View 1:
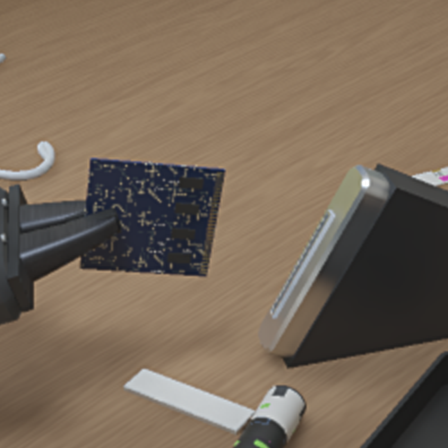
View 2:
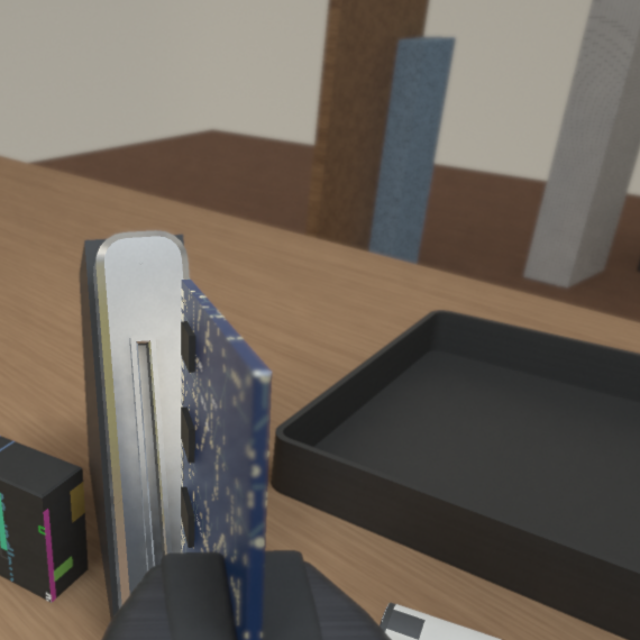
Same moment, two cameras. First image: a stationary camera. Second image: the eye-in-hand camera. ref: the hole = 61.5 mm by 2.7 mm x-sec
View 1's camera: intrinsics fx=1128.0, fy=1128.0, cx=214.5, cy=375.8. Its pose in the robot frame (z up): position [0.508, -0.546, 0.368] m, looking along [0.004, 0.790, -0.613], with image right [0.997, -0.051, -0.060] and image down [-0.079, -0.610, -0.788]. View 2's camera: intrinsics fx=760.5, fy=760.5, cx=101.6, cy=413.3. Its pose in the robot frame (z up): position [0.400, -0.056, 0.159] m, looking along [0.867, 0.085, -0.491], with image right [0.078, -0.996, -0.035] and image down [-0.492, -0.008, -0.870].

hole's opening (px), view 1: [298, 264]
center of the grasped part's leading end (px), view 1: [215, 224]
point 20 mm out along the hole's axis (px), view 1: [265, 253]
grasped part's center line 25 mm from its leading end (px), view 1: [165, 220]
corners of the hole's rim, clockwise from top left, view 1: [326, 213], [328, 215], [272, 313], [270, 310]
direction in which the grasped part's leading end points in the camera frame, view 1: [0.98, 0.04, 0.20]
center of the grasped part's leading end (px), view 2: [185, 448]
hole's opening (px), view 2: [153, 466]
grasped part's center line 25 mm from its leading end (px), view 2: [202, 506]
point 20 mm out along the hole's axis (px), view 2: [164, 471]
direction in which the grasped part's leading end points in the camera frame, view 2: [0.00, -0.29, 0.96]
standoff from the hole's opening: 52.1 mm
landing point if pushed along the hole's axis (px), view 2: [149, 442]
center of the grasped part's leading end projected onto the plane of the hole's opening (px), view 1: [304, 254]

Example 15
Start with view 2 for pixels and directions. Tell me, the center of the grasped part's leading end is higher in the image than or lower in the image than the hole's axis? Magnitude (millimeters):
higher, 6.0 mm

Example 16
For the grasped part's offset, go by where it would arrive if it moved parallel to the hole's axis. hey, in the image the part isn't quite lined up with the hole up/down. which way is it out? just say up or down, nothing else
up

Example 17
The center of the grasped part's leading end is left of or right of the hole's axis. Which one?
left

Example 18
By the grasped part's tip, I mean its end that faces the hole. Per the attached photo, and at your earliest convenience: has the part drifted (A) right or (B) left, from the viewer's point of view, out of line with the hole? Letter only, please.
B

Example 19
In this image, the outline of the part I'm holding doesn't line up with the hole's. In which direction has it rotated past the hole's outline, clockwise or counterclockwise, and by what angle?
Clockwise, 2°.

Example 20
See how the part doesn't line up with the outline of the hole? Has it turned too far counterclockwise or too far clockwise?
clockwise

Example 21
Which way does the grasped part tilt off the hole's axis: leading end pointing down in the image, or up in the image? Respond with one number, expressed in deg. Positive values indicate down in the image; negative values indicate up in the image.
-18

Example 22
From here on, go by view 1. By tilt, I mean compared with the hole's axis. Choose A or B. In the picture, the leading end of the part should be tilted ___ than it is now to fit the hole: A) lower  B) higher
A

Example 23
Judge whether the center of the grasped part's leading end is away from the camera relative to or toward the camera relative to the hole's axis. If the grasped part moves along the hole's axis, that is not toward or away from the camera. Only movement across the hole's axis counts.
toward

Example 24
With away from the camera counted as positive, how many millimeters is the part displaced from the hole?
-1.9 mm
